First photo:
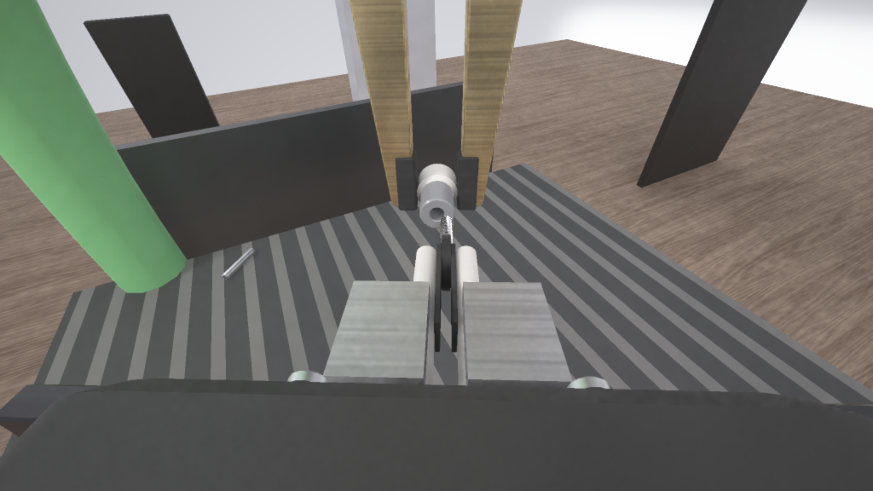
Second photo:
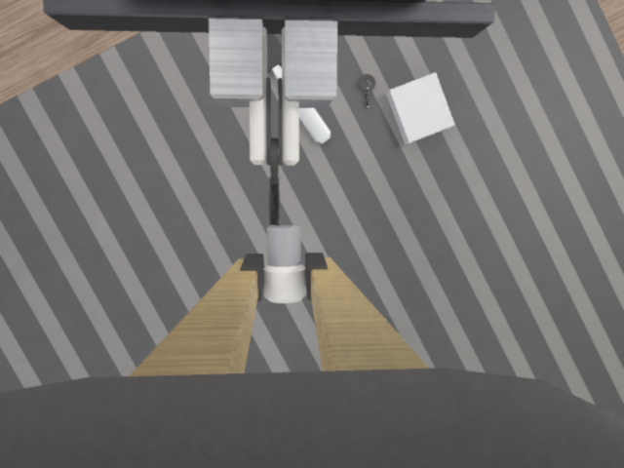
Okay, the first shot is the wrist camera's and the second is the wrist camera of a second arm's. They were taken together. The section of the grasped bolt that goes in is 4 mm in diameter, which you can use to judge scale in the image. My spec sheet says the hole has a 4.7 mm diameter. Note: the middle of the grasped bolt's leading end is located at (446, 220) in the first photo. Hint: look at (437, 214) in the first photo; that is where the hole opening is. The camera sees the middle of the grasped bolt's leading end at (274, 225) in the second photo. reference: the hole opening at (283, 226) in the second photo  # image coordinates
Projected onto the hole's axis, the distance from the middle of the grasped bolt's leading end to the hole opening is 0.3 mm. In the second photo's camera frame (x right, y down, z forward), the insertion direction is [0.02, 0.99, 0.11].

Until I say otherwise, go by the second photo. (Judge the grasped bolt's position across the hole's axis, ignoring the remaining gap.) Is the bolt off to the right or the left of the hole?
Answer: It's off to the left.

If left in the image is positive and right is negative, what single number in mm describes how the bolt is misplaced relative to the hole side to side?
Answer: +3 mm

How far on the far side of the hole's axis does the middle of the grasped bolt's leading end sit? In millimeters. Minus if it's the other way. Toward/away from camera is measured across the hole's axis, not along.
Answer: +2

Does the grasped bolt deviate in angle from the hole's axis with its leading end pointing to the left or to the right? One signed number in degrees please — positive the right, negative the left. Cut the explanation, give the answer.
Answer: -1
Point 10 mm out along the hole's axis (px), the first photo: (436, 233)
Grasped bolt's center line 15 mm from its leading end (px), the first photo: (446, 249)
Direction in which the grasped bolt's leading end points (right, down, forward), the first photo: [0.04, -0.59, 0.81]
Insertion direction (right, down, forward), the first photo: [0.02, -0.61, 0.79]
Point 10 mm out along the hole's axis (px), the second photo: (283, 196)
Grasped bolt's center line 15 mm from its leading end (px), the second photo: (274, 180)
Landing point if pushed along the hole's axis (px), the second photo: (274, 226)
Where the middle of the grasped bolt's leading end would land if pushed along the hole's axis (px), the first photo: (446, 220)

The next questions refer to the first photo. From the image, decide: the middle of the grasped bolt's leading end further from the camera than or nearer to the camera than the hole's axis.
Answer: Further

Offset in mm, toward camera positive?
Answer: -2 mm
